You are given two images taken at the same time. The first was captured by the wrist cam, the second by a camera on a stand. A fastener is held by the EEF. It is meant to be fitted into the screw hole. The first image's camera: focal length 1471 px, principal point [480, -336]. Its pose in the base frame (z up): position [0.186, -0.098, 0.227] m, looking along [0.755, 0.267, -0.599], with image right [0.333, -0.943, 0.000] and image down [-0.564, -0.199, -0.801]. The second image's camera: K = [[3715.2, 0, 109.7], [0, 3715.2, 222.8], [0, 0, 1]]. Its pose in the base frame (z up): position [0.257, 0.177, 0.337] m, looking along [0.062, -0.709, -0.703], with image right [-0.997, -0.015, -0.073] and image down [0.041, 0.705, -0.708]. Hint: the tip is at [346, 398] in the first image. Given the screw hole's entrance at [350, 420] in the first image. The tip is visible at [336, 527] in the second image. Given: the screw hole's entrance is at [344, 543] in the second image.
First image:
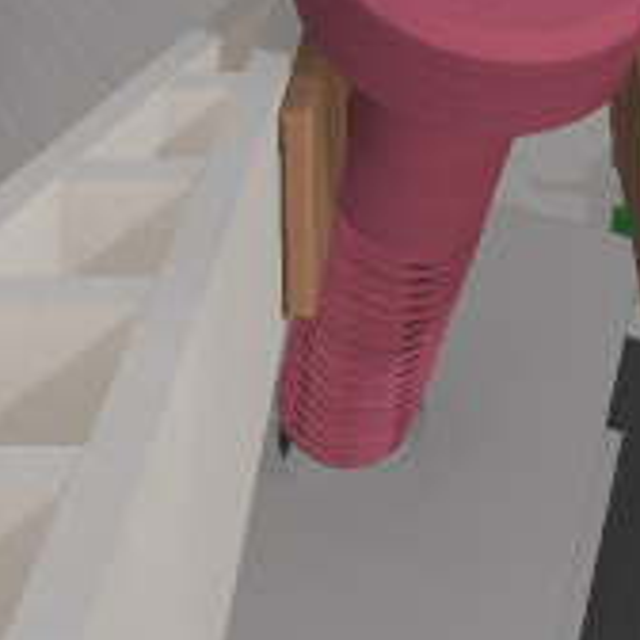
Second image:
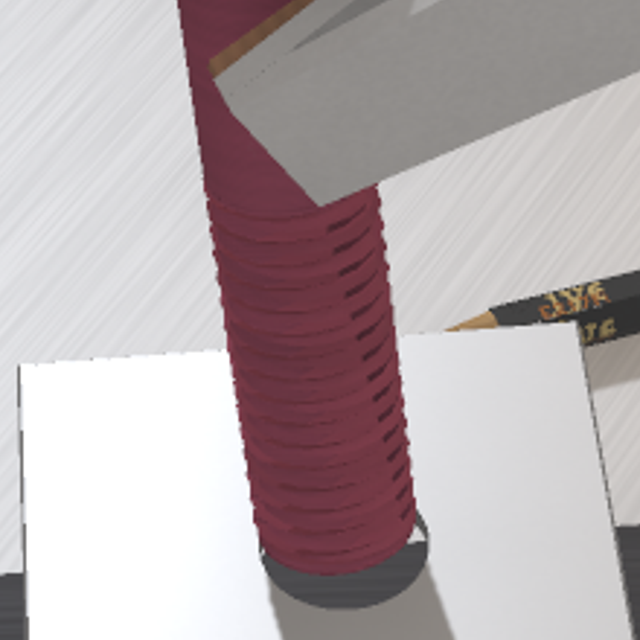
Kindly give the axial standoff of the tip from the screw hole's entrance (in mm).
3.2 mm

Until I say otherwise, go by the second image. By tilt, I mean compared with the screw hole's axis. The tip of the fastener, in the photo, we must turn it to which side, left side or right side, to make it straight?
left

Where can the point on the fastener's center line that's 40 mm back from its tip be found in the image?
[290, 183]

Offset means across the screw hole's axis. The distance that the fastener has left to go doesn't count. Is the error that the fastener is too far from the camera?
No

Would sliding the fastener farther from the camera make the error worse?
No

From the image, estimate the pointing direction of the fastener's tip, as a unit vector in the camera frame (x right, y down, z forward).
[0.14, 0.82, 0.55]

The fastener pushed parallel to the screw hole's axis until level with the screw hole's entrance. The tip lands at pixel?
[337, 549]

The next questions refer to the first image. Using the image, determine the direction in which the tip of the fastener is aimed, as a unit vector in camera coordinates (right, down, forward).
[-0.20, 0.79, 0.58]

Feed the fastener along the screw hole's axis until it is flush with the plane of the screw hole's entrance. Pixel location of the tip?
[347, 413]

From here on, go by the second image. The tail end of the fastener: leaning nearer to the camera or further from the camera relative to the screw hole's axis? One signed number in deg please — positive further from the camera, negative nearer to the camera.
11.0

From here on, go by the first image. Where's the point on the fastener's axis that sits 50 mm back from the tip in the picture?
[427, 129]

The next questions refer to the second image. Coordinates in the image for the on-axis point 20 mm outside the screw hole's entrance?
[337, 404]

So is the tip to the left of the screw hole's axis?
yes

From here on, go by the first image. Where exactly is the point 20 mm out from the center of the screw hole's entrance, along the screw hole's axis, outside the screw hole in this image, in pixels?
[340, 325]
